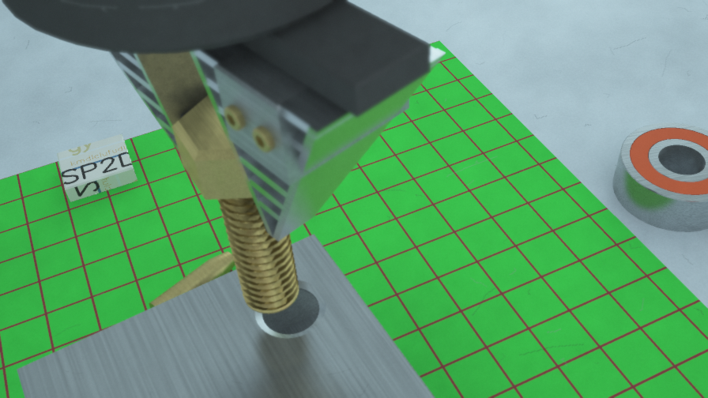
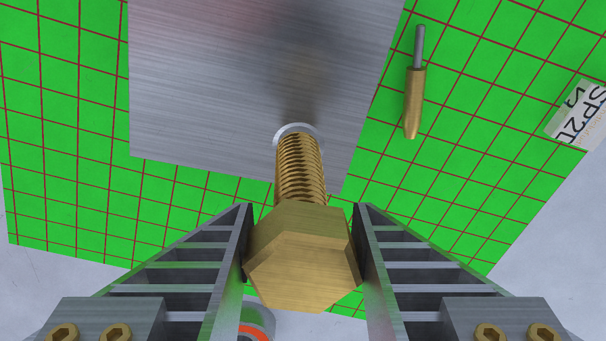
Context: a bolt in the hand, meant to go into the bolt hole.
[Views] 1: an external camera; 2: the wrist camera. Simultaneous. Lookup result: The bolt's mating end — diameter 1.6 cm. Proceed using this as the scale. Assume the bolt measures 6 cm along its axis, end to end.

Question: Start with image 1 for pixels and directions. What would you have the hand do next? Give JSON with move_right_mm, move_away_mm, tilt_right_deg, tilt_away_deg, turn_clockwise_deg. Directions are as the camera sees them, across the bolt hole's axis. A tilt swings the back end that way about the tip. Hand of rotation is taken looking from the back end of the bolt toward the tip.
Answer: {"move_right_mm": 4.3, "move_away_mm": 2.5, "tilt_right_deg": 0, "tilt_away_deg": -2, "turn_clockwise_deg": 0}
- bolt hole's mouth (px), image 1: (290, 308)
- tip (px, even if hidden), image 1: (271, 292)
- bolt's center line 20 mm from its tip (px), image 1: (260, 243)
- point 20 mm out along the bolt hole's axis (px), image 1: (281, 264)
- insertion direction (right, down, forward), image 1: [0.05, 0.70, 0.71]
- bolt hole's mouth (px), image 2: (298, 146)
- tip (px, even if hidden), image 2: (298, 149)
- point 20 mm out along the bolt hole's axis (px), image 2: (297, 173)
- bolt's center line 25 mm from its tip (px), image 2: (299, 190)
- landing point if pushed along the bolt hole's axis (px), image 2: (298, 135)
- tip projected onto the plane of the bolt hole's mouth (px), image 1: (277, 318)
